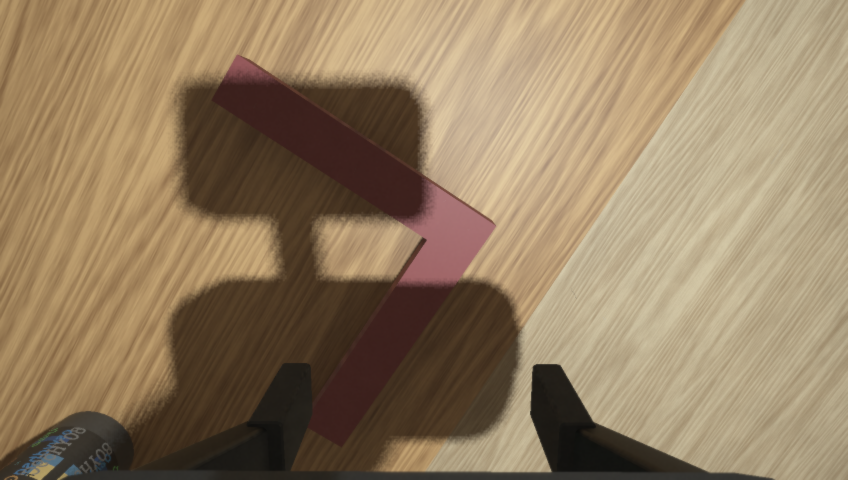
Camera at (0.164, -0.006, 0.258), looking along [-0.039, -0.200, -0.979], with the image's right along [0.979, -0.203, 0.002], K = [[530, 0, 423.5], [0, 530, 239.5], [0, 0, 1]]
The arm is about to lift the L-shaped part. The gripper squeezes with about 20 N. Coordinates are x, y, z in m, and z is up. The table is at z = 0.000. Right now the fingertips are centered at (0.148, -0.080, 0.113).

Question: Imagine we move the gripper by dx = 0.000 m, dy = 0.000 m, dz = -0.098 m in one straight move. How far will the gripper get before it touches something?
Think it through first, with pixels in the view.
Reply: Path of the gripper's tip: (421, 390) to (422, 291)
Height above the table: 0.113 m to 0.015 m
Nothing is in the way.
Answer: All the way

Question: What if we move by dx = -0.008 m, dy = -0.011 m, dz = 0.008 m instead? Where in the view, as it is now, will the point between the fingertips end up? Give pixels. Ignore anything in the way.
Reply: (401, 442)

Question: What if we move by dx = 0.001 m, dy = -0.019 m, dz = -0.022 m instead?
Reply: (436, 408)

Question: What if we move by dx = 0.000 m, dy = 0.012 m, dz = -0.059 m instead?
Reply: (416, 293)

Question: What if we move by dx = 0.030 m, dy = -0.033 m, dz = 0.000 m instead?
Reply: (538, 468)

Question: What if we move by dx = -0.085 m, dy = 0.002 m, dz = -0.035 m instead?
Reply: (194, 381)

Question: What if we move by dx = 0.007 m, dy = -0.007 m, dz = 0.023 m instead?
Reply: (454, 450)

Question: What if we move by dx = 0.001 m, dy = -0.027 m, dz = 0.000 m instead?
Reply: (442, 469)

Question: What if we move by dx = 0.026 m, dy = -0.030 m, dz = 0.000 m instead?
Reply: (522, 461)
